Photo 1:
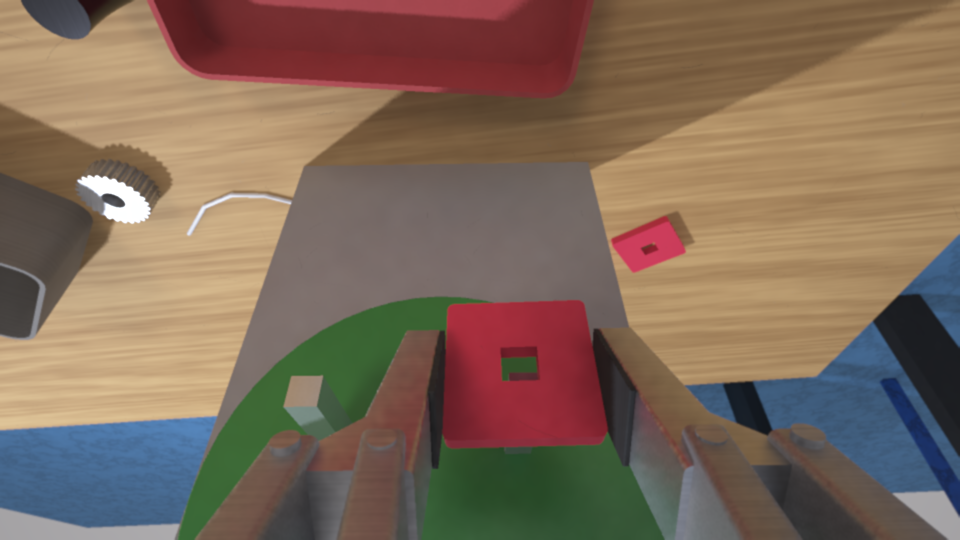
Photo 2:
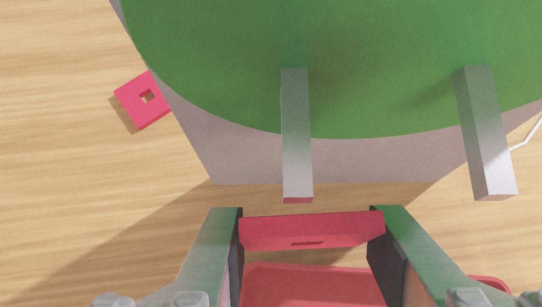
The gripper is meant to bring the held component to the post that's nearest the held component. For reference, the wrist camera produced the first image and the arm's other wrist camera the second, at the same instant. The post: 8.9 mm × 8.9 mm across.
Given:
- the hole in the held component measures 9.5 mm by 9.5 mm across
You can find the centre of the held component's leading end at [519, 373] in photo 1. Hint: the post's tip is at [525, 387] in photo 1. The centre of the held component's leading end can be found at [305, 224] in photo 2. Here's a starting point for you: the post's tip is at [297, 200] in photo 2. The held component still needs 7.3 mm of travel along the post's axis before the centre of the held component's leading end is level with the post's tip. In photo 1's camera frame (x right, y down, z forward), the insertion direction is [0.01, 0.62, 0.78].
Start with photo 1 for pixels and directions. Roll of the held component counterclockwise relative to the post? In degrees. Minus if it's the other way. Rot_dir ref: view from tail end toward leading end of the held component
0

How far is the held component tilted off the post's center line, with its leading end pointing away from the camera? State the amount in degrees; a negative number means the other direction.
0

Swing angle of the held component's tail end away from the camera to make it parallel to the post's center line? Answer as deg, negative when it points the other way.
0

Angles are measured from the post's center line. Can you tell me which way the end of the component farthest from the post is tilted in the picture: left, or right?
Left

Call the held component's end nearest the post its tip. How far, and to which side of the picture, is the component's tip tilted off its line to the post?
2° to the right

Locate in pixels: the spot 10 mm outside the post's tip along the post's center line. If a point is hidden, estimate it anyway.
[528, 371]

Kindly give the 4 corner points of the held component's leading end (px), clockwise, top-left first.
[449, 315], [581, 311], [605, 444], [444, 449]

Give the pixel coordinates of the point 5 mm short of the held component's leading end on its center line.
[519, 364]

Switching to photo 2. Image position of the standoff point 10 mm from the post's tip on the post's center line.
[298, 233]

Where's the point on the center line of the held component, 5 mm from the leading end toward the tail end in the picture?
[306, 241]

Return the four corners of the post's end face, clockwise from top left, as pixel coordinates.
[283, 197], [313, 197], [310, 203], [282, 203]

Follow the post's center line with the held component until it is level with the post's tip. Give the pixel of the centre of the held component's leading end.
[304, 200]

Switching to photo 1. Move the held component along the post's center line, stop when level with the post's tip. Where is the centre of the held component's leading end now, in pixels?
[517, 385]

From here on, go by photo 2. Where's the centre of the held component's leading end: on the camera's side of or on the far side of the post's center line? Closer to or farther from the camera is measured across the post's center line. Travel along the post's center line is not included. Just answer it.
Far side

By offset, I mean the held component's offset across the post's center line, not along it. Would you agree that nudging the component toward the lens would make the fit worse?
No

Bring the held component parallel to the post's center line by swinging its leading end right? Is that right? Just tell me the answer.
Yes

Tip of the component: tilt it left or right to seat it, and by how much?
Right by 2°
